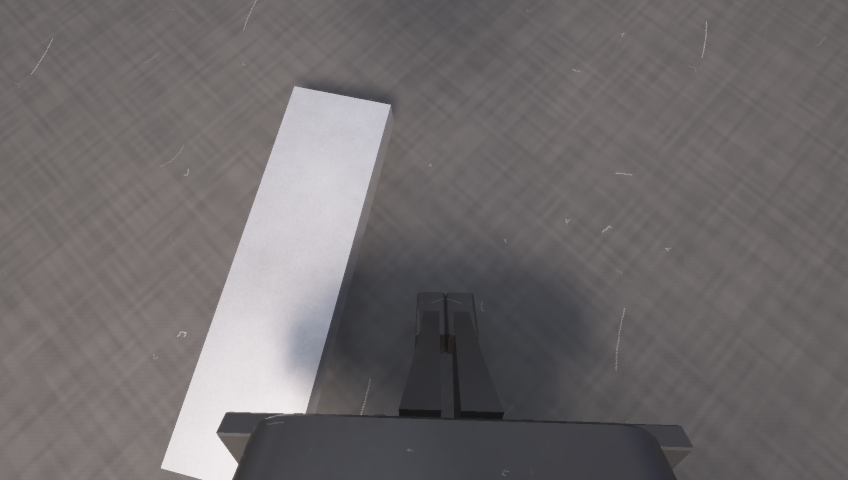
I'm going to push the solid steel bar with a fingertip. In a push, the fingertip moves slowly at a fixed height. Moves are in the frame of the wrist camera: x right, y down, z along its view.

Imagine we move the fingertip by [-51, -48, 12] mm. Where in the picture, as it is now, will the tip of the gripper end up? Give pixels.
[322, 182]

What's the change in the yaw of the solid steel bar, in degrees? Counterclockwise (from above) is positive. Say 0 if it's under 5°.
23
